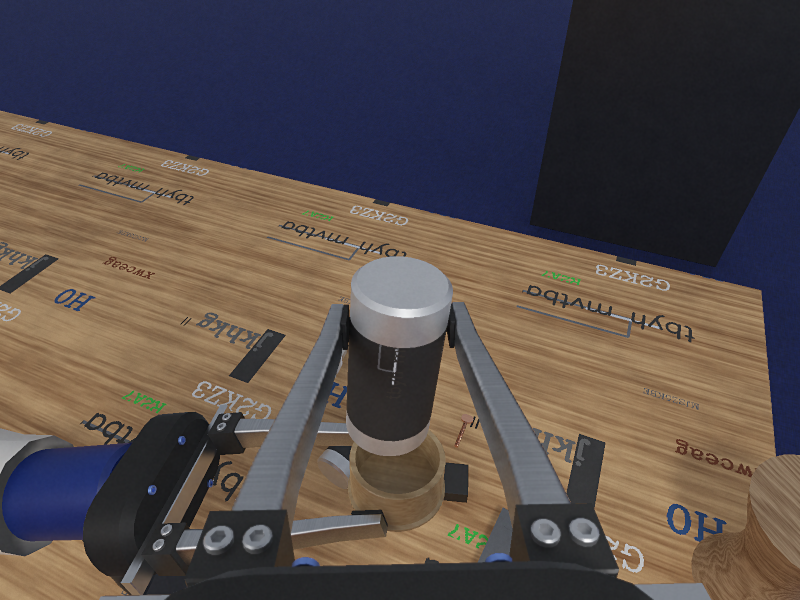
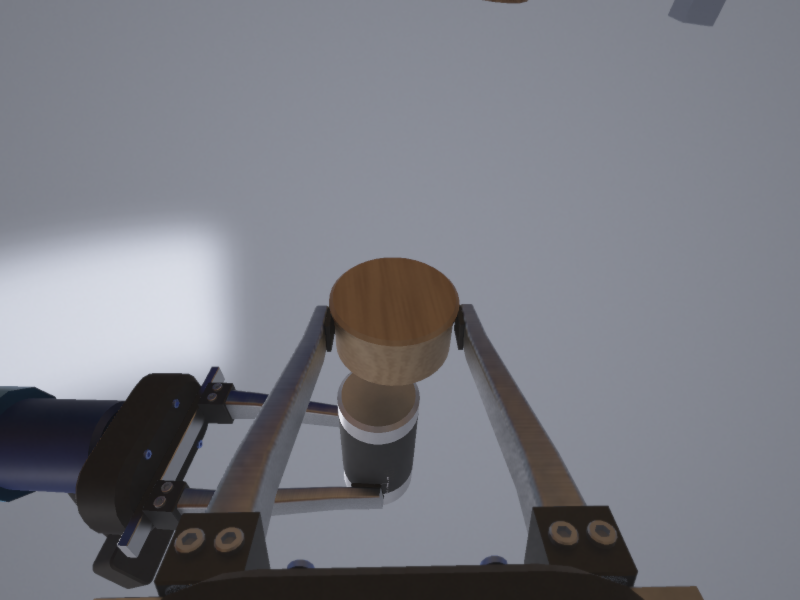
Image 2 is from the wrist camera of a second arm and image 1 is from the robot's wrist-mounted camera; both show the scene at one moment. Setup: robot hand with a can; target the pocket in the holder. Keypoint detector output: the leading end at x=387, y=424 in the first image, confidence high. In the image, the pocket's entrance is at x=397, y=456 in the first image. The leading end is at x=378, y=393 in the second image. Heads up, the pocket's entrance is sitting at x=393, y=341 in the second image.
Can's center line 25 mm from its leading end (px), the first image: x=391, y=386
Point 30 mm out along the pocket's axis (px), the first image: x=399, y=416
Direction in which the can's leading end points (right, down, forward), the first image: [-0.09, 0.80, 0.59]
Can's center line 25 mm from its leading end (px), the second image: x=378, y=422
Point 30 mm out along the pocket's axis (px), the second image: x=391, y=385
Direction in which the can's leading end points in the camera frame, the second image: [0.04, -0.70, -0.72]
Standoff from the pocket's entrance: 30 mm
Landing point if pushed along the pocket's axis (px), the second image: x=379, y=349
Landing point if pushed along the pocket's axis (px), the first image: x=386, y=465
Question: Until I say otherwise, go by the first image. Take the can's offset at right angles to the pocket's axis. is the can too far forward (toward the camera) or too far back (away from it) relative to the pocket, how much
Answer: too far forward, 5 mm
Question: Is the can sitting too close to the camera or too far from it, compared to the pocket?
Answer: Too close
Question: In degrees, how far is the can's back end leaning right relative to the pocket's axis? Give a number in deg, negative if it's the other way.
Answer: 3
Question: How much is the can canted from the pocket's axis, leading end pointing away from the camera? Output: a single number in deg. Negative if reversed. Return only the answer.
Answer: 0
